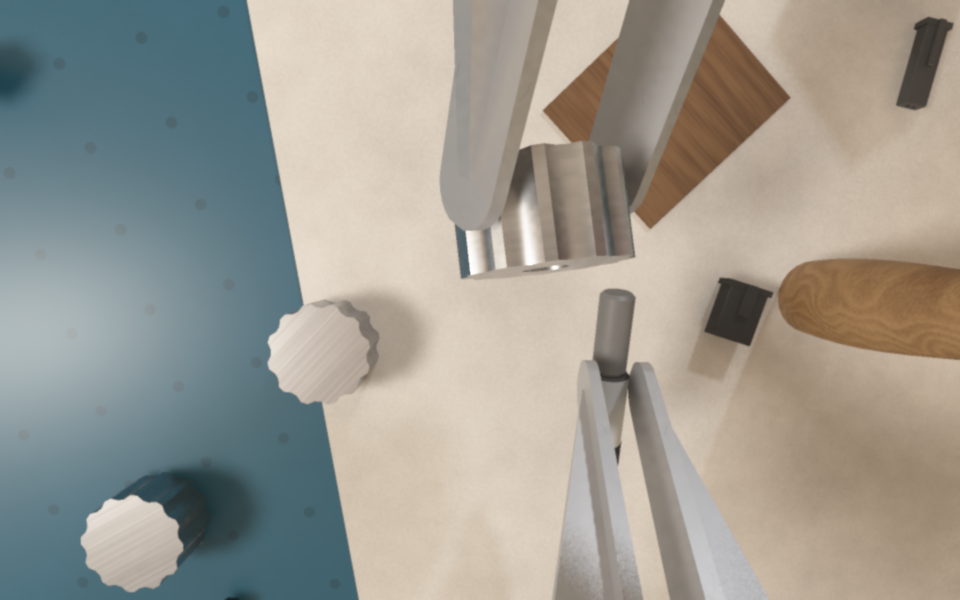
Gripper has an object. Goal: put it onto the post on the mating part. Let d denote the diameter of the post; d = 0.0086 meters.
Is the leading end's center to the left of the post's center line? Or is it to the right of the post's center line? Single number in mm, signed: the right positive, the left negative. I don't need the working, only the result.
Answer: -15
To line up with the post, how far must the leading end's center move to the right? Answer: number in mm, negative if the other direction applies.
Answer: 15
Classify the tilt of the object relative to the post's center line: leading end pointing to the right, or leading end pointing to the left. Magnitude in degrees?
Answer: 13° right
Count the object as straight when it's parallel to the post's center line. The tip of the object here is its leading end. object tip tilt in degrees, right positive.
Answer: 13
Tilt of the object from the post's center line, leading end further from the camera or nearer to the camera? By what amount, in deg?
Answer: 16° nearer
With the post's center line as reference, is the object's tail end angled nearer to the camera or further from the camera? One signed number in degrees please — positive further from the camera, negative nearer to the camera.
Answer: 16
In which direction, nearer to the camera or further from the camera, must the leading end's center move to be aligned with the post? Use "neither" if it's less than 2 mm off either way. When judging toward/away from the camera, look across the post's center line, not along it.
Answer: Further
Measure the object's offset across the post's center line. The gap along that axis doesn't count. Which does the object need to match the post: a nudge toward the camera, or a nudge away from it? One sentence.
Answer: It needs a nudge away from the camera.
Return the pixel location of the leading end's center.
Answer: (546, 268)
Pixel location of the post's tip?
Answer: (618, 292)
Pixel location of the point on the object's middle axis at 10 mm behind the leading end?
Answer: (540, 212)
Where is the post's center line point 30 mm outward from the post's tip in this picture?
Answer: (633, 165)
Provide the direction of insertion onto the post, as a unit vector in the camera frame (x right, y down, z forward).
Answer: [-0.04, 0.95, 0.30]
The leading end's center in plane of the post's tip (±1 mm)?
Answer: No
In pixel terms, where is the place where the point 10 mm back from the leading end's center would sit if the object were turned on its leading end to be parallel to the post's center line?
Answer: (551, 212)
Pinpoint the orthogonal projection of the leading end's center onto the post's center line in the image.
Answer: (624, 238)
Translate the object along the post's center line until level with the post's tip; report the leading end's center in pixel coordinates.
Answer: (541, 337)
